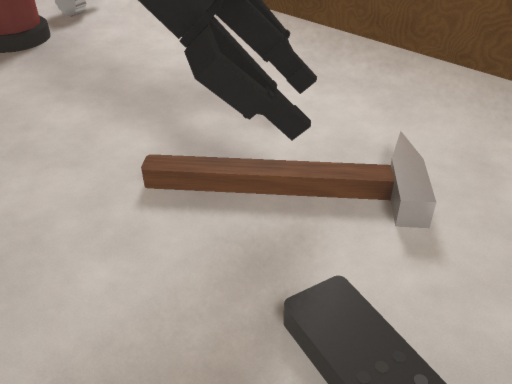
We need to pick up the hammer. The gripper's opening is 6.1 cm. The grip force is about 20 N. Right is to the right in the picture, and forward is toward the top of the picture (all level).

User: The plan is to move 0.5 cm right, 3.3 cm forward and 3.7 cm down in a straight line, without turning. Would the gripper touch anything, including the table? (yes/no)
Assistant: no
